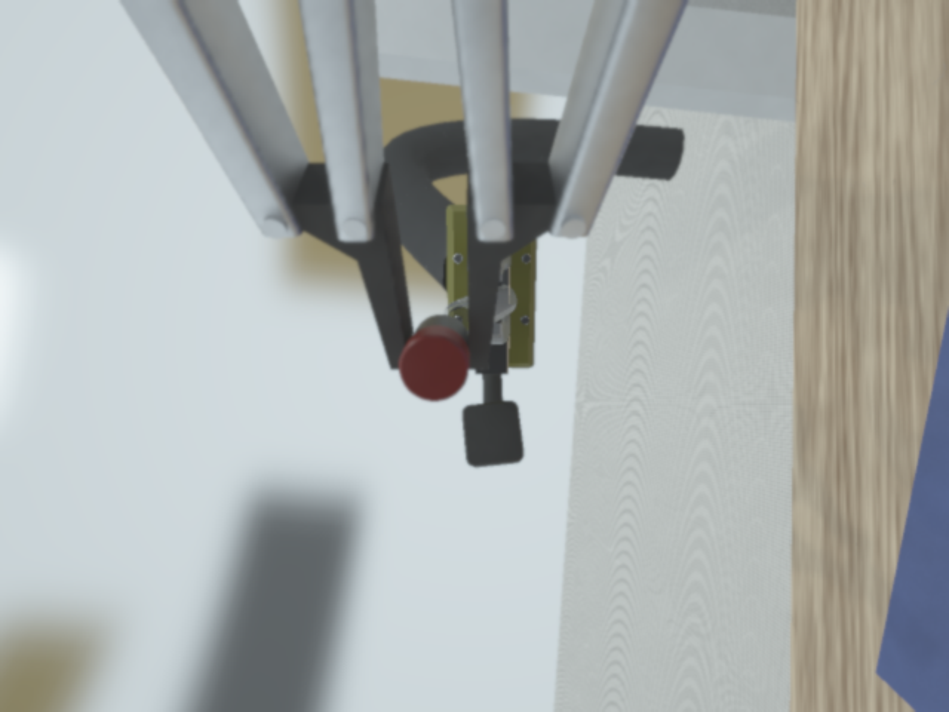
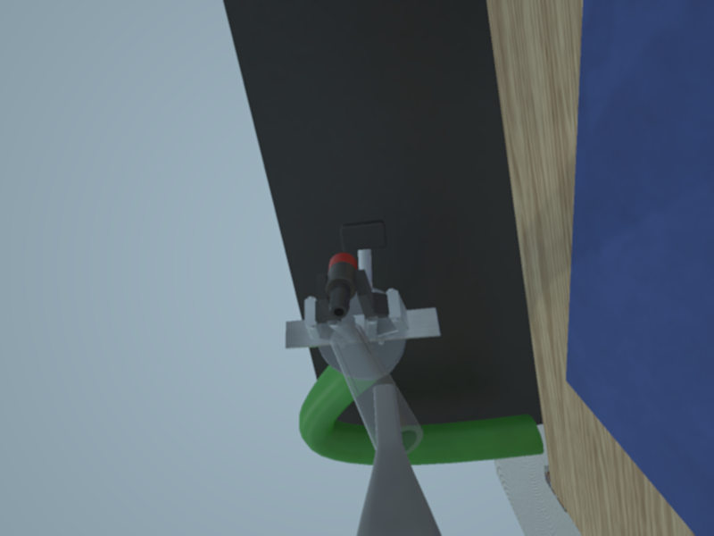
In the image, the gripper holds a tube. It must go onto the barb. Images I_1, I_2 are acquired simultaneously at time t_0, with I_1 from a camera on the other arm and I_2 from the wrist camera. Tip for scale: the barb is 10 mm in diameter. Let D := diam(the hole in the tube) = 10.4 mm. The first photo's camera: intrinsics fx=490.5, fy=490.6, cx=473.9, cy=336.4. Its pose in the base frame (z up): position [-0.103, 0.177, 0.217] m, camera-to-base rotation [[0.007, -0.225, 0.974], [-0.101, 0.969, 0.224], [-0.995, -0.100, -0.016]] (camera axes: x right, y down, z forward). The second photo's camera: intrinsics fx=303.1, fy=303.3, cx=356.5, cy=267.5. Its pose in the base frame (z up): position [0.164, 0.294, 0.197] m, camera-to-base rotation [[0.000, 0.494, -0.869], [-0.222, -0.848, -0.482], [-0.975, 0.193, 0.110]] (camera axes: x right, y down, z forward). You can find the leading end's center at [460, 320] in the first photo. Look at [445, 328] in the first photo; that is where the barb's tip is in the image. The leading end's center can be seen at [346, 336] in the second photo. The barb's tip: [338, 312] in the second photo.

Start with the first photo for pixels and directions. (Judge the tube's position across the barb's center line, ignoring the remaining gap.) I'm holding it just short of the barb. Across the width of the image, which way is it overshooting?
To the right.
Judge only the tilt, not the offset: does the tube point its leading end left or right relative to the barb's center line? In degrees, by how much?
21° left
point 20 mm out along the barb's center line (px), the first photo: [448, 316]
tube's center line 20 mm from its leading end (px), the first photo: [479, 310]
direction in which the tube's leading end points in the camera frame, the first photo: [-0.35, 0.22, -0.91]
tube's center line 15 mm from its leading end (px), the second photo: [359, 361]
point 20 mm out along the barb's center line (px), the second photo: [336, 342]
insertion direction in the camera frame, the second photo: [0.01, -0.50, 0.87]
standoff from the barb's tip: 18.0 mm
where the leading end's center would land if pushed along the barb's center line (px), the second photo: [348, 309]
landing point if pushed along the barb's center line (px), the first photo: [459, 331]
